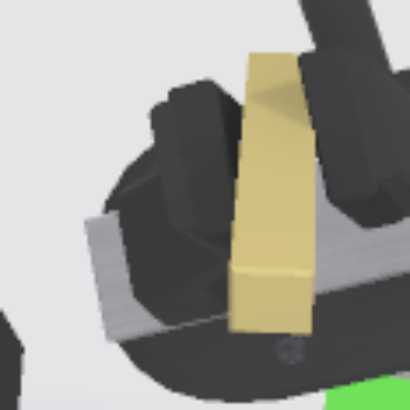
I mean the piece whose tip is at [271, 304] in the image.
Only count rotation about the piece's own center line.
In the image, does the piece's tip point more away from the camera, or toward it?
toward
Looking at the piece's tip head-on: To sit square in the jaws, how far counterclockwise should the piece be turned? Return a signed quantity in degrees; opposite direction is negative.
20
